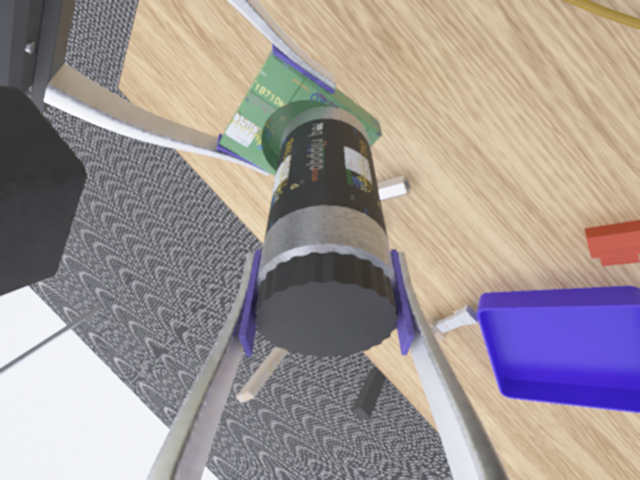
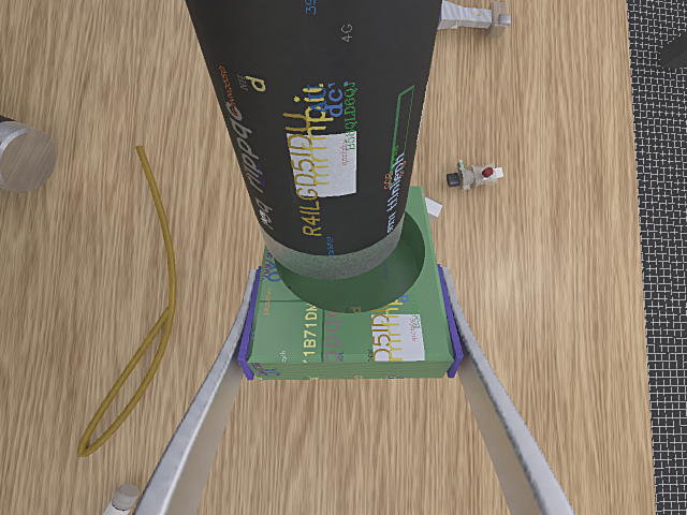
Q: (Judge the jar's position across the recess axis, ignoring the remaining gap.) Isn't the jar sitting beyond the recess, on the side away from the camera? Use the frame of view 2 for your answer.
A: Yes
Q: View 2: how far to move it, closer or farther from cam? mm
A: closer, 8.8 mm
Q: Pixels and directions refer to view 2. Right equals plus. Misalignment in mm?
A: -6.0 mm
